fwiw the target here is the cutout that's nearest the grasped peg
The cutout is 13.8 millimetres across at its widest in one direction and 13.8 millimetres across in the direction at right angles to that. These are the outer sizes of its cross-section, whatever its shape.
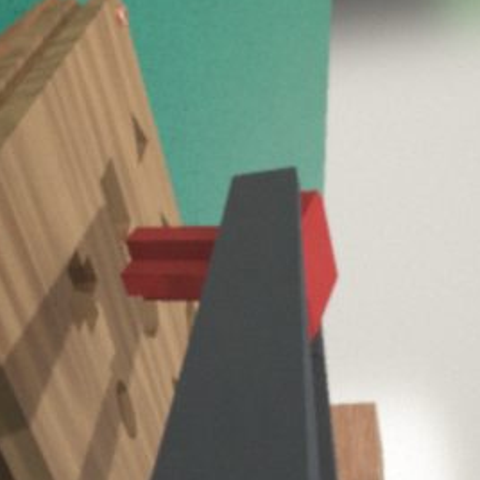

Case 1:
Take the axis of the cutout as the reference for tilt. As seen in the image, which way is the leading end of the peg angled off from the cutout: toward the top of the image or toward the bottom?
top
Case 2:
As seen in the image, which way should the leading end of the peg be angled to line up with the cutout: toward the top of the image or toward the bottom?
bottom
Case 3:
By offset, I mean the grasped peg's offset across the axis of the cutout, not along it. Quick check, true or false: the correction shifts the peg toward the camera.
True
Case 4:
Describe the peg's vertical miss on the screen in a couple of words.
Too far up
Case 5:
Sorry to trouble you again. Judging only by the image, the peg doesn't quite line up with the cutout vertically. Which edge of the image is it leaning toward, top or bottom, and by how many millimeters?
Top, 3.3 mm
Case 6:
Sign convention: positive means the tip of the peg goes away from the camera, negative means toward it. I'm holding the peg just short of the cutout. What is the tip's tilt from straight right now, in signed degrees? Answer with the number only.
15
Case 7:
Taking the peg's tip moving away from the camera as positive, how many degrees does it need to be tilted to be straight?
-15°
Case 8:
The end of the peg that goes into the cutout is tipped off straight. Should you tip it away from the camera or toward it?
toward
